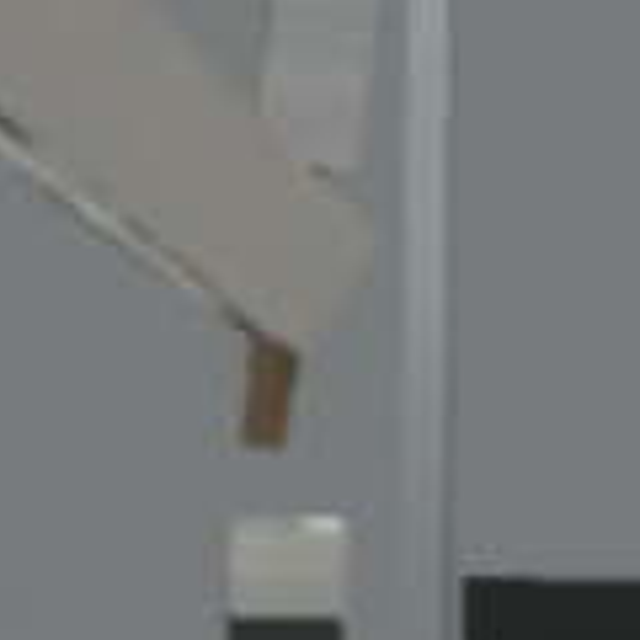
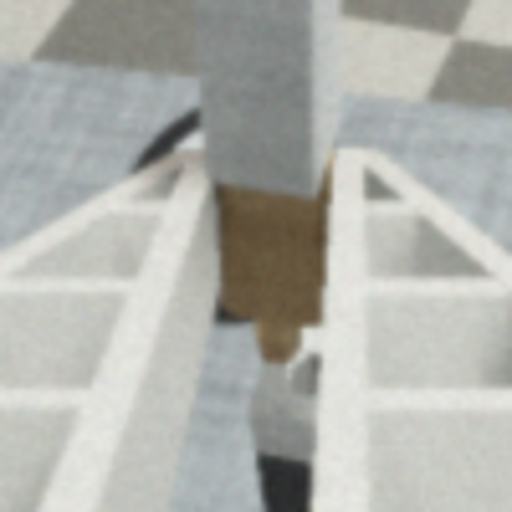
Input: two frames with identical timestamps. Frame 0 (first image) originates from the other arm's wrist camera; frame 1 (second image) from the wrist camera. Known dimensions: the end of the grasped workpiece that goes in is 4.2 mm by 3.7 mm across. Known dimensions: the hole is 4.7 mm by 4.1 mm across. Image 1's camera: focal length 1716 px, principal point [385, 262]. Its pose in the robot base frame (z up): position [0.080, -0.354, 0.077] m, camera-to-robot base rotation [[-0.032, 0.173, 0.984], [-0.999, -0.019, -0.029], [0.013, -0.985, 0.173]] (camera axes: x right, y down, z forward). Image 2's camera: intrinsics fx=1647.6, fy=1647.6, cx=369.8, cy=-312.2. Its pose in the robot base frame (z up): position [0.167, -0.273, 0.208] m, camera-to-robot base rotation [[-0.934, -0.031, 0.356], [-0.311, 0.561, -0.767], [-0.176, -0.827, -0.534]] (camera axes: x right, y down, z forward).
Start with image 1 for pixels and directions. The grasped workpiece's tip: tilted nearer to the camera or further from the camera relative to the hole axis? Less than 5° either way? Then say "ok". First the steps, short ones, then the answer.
If it were straight, the grasped workpiece would be seen about 86° from end-on
It's seen about 85° from end-on
Its tail end leans 86 - 85 = 1° nearer to the camera, so its tip points further from the camera
=> ok

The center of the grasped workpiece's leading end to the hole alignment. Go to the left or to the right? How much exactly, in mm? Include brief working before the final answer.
Tip at [262, 446], hole at [285, 523]
Gap along the axis ≈ 6.1 mm
Pushed straight in, it lands at [260, 519]
Its miss has a component of 25.2 px to the left
Scale that way ≈ 12.15 px/mm
Offset = 25.2 / 12.15 = 2.1 mm
=> 2.1 mm right

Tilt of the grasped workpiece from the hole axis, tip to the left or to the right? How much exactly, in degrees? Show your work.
Tip at [262, 446]
30 mm back along its center line: [309, 89]
If it were straight, that would be at [269, 87]
The difference has a component of 40.6 px to the right
At about 11.97 px/mm, that's 40.6 / 11.97 = 3.4 mm
Its tail end leans asin(3.4 / 30) = 7° that way, so its tip points to the left
=> 7° left
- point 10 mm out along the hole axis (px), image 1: [288, 401]
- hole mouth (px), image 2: [315, 373]
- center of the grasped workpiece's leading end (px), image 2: [278, 348]
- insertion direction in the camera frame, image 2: [0.04, 0.81, 0.58]
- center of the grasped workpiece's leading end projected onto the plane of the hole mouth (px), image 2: [284, 388]
